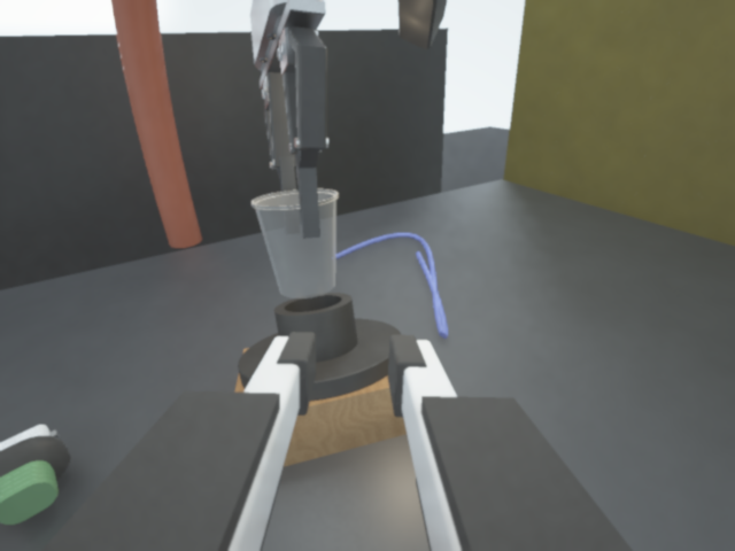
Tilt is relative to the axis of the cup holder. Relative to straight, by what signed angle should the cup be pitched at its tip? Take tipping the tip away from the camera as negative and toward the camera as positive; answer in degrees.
+11°

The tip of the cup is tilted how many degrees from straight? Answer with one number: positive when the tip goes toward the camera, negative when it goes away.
-11°

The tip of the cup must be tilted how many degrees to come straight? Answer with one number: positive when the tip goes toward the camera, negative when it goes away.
+11°

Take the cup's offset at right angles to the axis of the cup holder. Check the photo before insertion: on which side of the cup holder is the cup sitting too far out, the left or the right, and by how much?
The left, 1.9 mm

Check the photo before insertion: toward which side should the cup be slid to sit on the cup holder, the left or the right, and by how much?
The right, 1.9 mm

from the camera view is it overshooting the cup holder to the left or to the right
to the left
